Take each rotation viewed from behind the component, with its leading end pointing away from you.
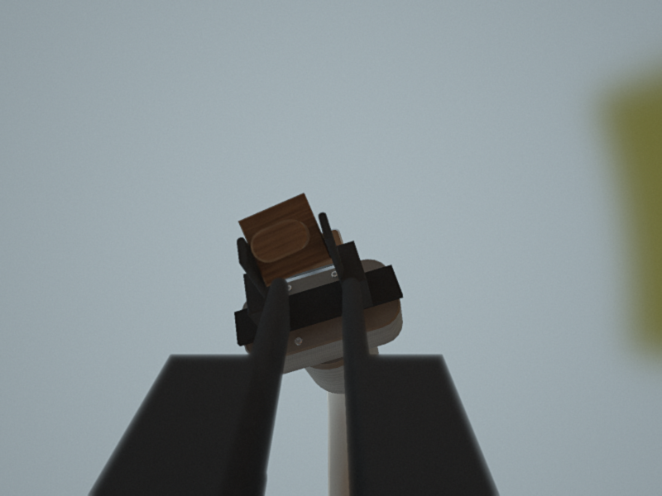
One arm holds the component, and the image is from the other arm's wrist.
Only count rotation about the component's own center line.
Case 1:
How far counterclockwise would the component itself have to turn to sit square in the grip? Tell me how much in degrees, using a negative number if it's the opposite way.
+6
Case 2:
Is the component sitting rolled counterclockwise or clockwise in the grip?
clockwise
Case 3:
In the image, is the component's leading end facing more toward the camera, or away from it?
toward
